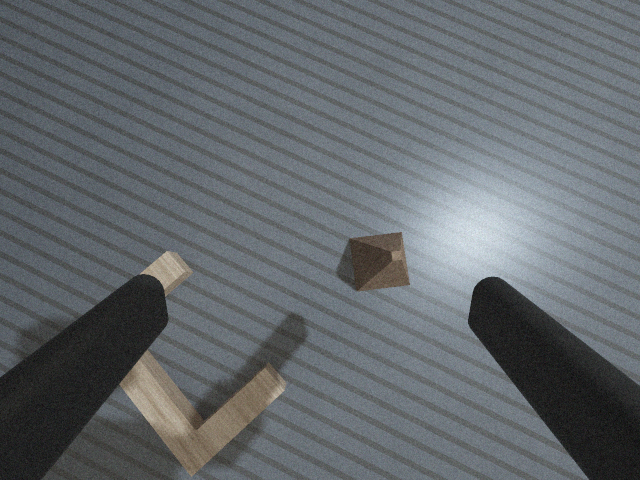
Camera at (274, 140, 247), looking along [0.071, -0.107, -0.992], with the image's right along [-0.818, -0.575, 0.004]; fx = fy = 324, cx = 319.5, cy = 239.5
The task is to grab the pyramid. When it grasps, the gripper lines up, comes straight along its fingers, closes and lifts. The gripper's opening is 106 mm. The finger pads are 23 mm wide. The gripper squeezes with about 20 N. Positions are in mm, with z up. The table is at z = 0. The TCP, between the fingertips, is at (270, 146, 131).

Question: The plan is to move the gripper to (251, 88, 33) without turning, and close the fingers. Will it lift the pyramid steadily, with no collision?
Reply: Yes.
